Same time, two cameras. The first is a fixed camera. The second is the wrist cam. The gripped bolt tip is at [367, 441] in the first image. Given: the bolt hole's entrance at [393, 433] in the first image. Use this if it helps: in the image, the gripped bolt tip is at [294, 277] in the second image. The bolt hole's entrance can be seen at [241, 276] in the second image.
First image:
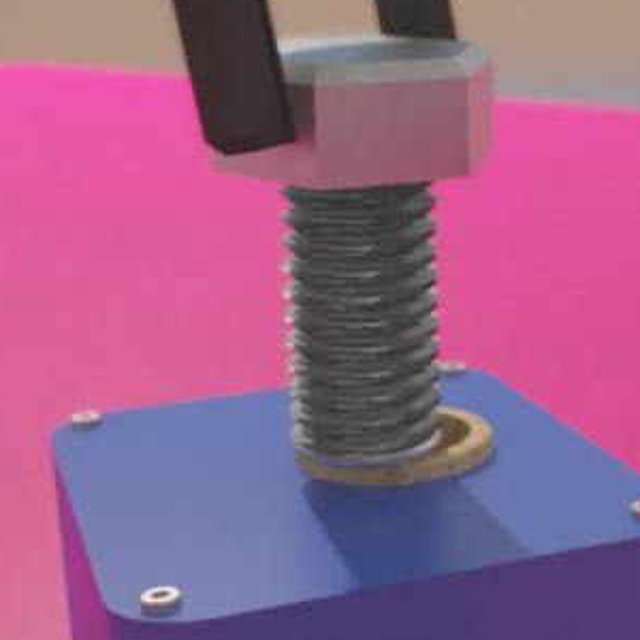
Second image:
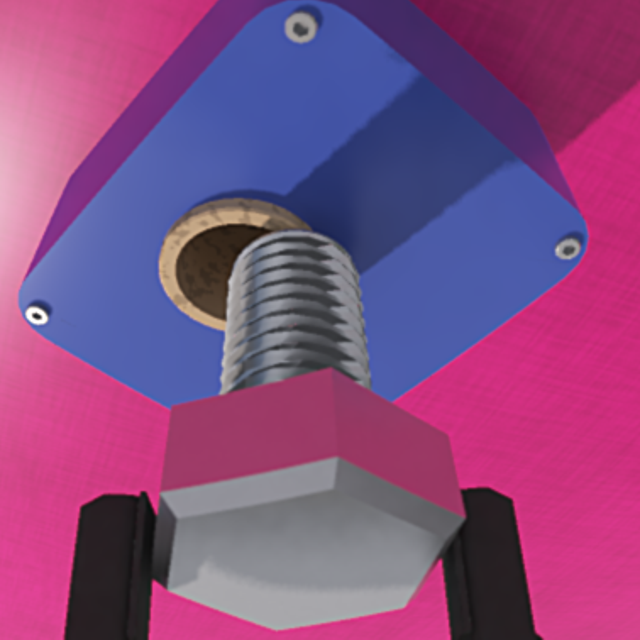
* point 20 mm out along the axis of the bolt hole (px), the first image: [385, 288]
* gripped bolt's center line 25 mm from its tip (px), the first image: [360, 255]
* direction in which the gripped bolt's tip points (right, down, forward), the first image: [0.00, 0.97, 0.26]
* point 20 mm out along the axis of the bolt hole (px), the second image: [231, 371]
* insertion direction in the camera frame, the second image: [0.01, -0.51, 0.86]
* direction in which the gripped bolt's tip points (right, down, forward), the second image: [-0.03, -0.46, 0.89]
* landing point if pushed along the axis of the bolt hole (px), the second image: [294, 271]
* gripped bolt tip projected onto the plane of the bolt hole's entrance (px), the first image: [367, 452]
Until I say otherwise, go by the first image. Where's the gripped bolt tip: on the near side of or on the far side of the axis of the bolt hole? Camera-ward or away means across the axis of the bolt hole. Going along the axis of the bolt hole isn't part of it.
near side
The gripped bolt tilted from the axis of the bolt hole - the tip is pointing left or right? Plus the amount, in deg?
1° left
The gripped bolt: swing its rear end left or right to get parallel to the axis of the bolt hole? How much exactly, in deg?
1° left
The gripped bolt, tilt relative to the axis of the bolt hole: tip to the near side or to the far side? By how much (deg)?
3° to the far side
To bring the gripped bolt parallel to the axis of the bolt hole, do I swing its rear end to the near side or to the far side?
far side
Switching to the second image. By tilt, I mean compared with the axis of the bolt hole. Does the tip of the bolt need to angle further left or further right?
Further right
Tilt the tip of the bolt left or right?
Right
